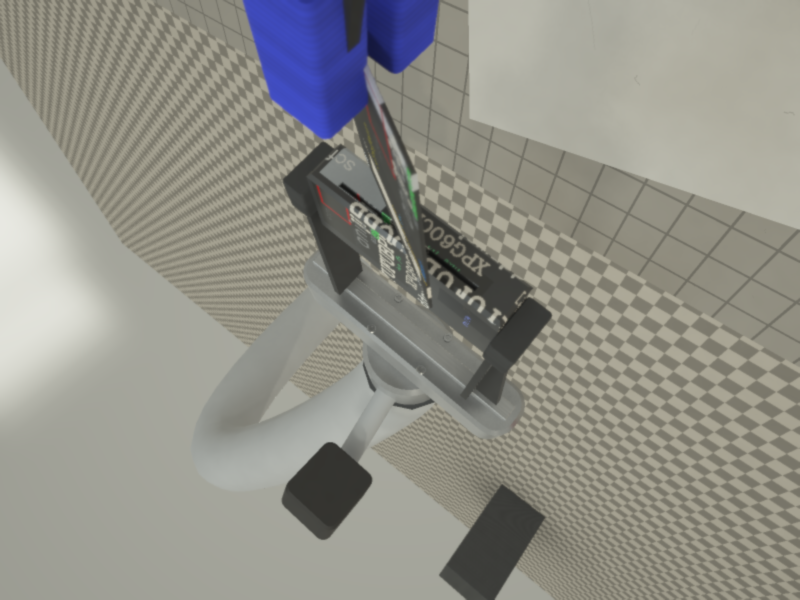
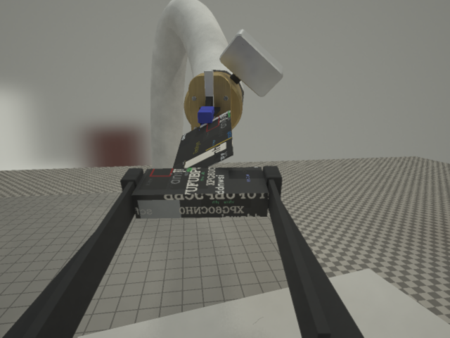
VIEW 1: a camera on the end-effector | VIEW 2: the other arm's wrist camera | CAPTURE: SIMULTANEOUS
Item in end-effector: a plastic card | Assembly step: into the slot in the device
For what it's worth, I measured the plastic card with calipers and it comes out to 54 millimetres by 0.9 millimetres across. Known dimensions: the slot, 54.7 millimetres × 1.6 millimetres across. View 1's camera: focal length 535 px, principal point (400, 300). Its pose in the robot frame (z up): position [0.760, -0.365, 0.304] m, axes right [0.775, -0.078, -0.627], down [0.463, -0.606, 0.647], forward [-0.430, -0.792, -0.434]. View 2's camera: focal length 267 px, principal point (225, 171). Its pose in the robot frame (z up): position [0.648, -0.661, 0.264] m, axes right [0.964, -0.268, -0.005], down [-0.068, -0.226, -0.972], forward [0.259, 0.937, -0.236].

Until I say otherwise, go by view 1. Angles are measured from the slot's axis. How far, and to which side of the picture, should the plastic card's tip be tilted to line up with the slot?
4° to the left
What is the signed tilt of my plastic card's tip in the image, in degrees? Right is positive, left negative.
4°
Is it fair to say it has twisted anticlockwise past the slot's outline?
No
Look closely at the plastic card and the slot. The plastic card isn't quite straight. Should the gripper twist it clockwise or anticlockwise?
anticlockwise
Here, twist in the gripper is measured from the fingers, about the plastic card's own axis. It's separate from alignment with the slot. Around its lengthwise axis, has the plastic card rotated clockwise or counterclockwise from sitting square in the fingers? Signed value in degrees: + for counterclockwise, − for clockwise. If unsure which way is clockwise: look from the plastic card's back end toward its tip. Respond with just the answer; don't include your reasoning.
-28
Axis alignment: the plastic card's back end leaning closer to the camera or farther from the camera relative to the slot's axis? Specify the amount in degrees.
5° closer
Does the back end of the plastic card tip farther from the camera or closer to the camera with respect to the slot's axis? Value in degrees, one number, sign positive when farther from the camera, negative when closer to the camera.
-5
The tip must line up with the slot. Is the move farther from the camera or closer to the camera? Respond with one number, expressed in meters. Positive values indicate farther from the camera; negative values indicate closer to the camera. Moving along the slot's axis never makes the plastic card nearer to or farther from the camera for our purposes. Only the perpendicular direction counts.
-0.0013
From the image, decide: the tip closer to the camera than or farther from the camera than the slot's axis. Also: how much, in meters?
0.0013 m farther
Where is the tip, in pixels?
(397, 228)
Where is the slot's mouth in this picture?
(406, 234)
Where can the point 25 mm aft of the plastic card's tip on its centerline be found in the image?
(388, 194)
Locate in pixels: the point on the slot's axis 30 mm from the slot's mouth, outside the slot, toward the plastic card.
(405, 184)
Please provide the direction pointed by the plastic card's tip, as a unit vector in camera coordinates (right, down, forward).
[0.08, 0.23, 0.97]
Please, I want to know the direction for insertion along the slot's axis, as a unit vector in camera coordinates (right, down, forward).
[0.01, 0.31, 0.95]
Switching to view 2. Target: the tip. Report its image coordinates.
(199, 171)
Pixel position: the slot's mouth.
(203, 173)
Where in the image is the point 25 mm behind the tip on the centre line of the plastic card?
(201, 153)
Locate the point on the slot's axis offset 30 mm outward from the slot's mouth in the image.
(205, 156)
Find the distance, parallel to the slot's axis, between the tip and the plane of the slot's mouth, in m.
0.0015 m
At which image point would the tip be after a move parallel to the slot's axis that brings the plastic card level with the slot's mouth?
(199, 172)
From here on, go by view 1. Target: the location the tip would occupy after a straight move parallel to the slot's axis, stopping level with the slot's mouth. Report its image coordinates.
(397, 230)
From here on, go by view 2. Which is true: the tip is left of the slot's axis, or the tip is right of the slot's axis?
left
